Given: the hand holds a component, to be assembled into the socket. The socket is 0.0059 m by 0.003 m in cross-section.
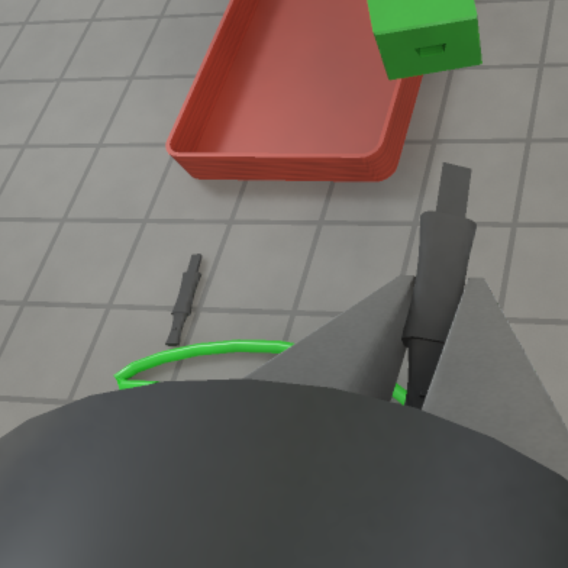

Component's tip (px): (456, 169)
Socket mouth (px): (431, 50)
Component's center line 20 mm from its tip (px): (443, 262)
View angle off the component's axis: 53.2°
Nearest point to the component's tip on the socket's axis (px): (453, 158)
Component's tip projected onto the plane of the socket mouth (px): (434, 64)
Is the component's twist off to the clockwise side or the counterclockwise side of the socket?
clockwise
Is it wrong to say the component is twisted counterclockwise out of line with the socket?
Yes
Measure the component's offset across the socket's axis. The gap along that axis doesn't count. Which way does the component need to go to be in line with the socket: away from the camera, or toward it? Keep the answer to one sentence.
It needs to go toward the camera.
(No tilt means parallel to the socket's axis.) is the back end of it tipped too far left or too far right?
left
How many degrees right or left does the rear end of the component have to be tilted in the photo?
15.5° right.
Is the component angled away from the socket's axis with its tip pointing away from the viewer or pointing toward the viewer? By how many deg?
13.1° away
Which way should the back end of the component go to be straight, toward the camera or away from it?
Away from the camera, by 13.1°.
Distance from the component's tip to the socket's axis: 5 mm
